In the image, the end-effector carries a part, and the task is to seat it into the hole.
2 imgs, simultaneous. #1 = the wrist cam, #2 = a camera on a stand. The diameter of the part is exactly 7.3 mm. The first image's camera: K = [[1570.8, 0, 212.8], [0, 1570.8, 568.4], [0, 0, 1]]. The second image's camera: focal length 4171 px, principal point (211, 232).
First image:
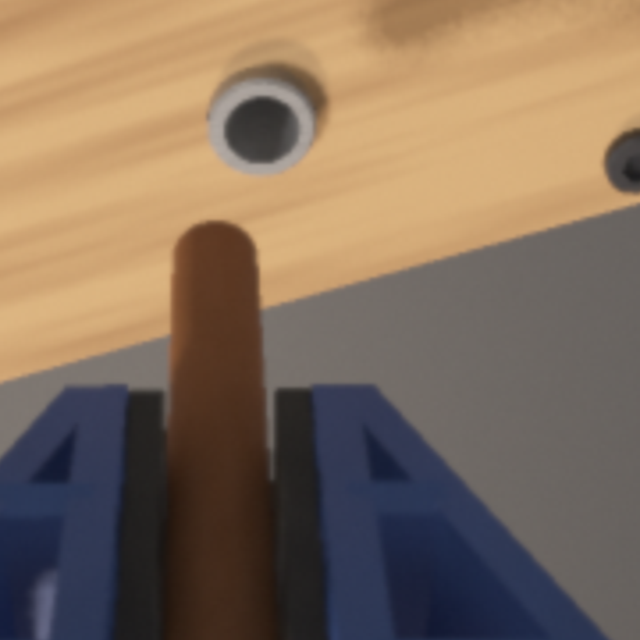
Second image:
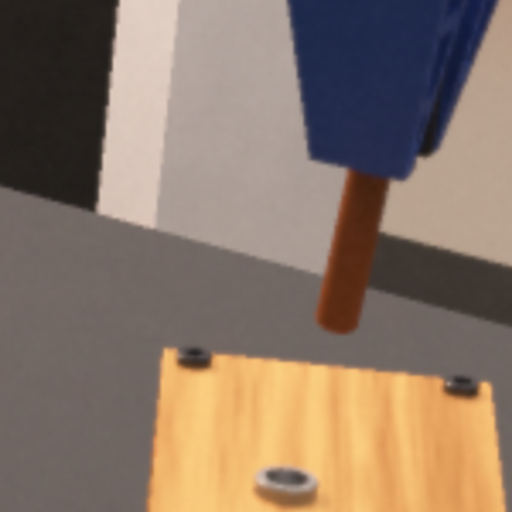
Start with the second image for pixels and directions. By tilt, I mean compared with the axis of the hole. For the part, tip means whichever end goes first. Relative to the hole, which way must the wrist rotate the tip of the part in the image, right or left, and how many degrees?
Right, 5 degrees
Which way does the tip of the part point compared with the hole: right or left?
Left
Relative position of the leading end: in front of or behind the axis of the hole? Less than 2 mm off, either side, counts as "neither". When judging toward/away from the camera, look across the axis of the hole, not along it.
Behind
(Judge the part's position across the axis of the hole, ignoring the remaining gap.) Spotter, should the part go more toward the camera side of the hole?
Yes
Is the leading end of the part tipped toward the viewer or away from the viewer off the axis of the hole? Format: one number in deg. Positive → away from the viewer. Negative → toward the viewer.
2
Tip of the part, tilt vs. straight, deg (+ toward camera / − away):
-2°
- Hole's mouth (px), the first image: (262, 130)
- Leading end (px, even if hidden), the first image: (215, 255)
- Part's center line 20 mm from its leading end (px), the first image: (217, 388)
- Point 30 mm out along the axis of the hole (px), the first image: (270, 317)
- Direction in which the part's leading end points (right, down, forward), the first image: [-0.01, -0.65, 0.76]
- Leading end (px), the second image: (335, 326)
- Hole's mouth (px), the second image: (287, 477)
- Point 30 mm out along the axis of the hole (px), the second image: (307, 309)
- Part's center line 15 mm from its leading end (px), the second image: (353, 243)
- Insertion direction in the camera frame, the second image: [-0.11, 0.94, 0.33]
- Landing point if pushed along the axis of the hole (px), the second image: (317, 473)
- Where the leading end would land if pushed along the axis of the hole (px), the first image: (214, 95)
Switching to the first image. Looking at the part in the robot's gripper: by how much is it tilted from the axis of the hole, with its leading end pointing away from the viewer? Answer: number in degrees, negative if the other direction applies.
5
